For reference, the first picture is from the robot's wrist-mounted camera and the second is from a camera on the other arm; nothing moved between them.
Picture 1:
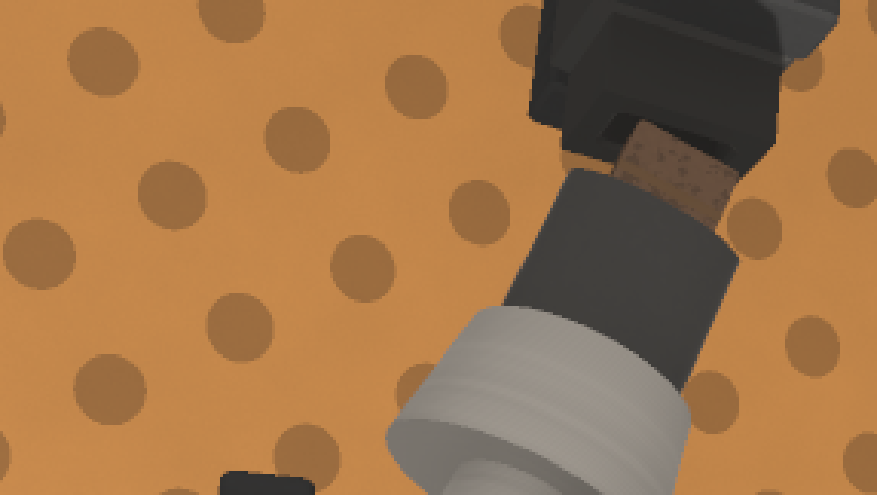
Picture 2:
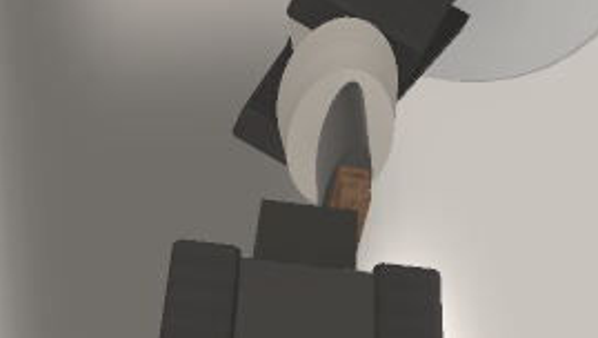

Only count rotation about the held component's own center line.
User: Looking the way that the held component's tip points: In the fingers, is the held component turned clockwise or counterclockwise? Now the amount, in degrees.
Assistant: Clockwise, 9°
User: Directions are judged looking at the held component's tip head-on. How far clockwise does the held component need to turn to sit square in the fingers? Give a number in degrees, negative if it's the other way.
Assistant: 9
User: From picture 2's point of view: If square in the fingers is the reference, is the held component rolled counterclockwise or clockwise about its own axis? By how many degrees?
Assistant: Counterclockwise, 9°
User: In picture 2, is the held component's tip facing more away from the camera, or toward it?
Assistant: Toward
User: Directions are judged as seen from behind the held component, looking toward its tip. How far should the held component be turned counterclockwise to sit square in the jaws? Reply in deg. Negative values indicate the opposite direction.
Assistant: 9
